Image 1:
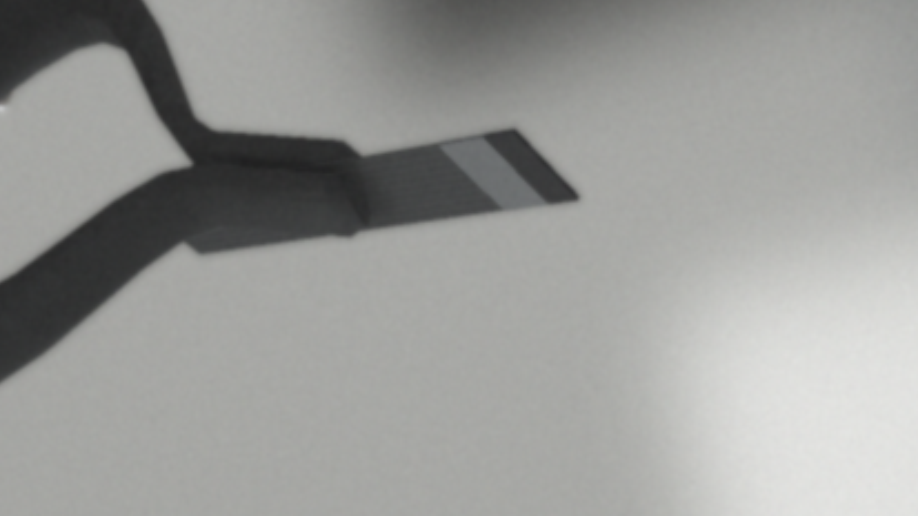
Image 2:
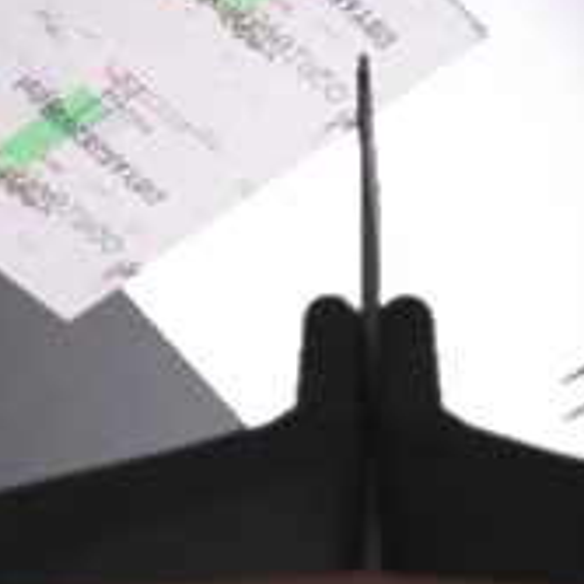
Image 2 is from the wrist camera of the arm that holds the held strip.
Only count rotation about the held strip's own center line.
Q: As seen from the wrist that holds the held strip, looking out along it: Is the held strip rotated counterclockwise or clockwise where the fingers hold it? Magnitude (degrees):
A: counterclockwise, 4 degrees

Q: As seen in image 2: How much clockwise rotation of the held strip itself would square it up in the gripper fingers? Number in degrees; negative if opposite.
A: 4

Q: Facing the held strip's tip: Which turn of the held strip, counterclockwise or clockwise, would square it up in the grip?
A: counterclockwise

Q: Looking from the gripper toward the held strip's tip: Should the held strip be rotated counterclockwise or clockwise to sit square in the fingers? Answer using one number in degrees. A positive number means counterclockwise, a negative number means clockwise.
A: -4

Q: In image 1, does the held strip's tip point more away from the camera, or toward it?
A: toward
